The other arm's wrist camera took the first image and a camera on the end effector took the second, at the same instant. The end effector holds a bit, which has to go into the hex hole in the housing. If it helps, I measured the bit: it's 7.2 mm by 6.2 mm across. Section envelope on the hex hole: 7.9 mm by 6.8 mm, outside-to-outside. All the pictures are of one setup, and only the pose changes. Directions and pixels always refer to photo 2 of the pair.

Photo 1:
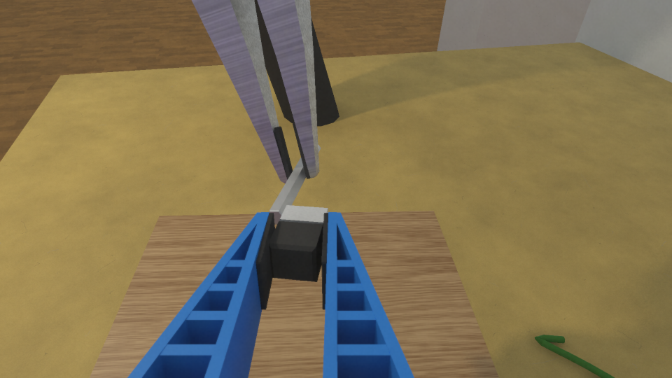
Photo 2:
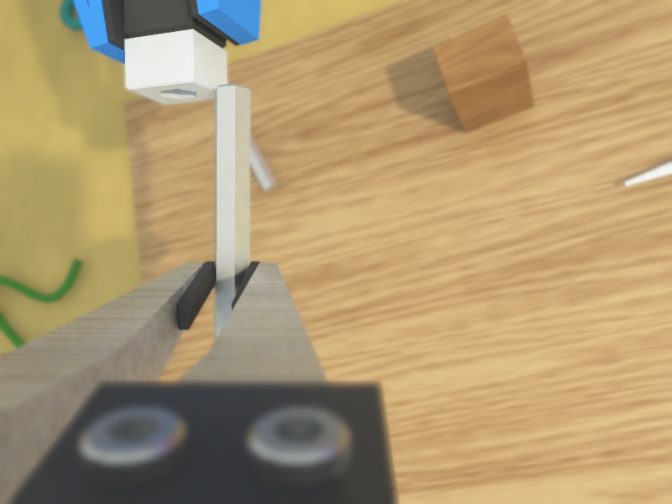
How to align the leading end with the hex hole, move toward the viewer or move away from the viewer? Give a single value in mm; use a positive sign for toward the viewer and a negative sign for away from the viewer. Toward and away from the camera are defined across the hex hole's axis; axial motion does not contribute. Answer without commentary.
-6.1
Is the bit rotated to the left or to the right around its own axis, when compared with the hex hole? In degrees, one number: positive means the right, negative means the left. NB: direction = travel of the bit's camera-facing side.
5

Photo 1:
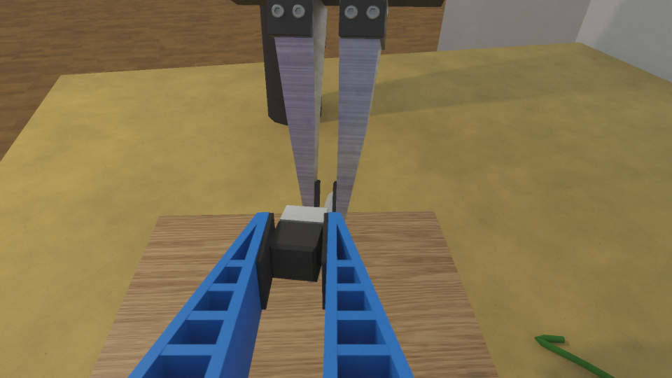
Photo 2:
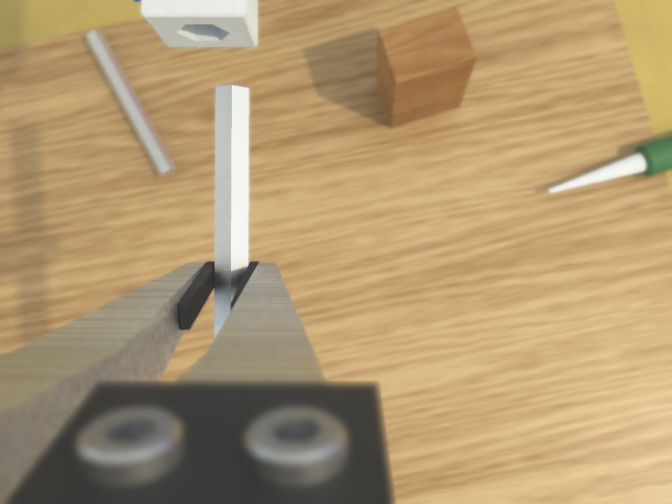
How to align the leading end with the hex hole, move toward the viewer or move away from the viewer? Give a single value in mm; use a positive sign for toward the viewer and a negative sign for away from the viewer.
25.6
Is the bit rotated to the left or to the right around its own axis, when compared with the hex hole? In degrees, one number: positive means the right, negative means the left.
-23

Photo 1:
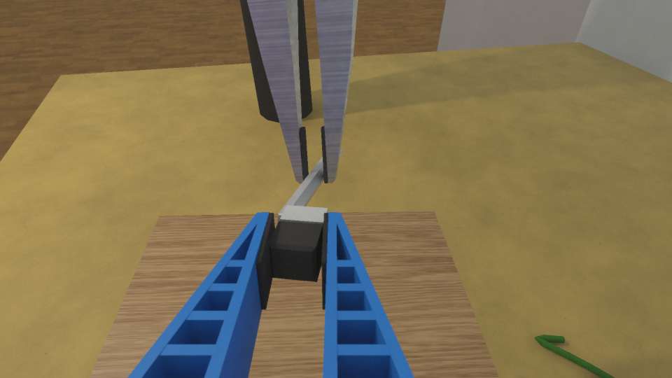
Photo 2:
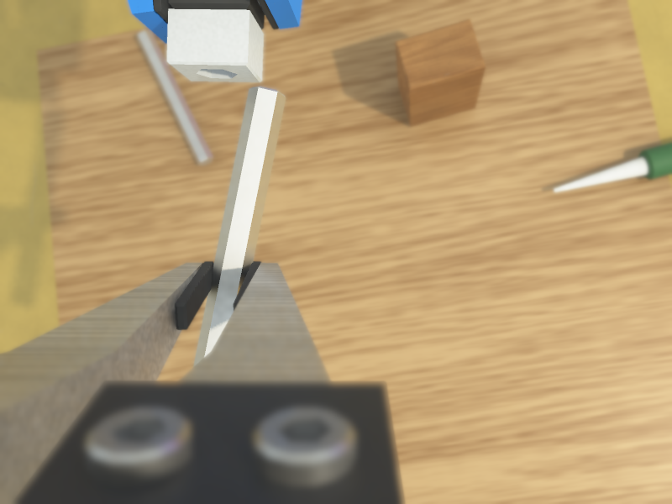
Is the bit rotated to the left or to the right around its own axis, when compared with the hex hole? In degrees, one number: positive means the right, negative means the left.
12

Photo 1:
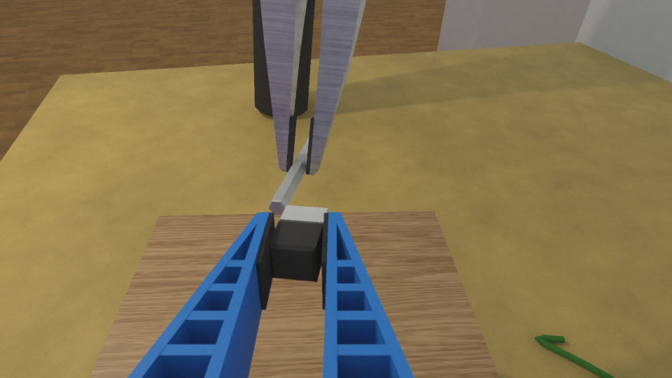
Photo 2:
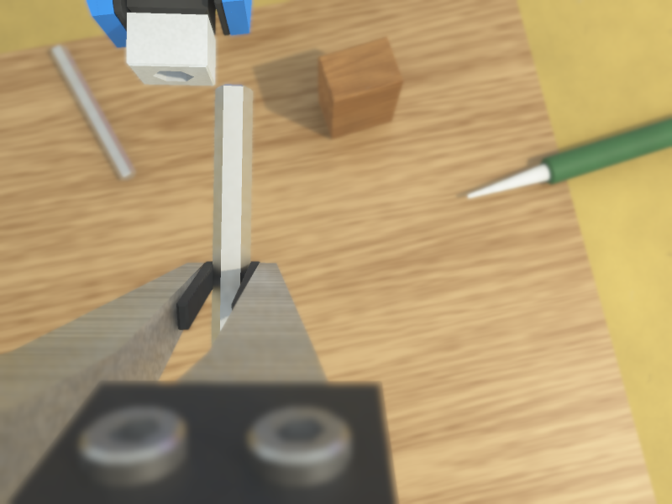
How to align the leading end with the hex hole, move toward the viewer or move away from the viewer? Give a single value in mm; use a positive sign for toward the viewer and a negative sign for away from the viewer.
-4.6
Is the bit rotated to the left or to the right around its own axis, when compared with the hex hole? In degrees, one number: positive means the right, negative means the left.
2
